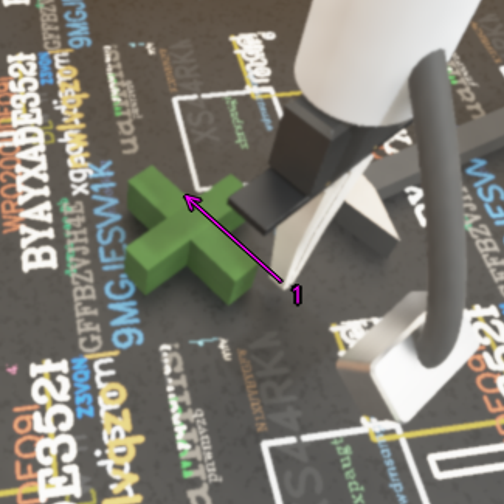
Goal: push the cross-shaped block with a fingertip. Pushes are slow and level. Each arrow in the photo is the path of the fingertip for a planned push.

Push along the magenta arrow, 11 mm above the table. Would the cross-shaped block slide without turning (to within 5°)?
No.
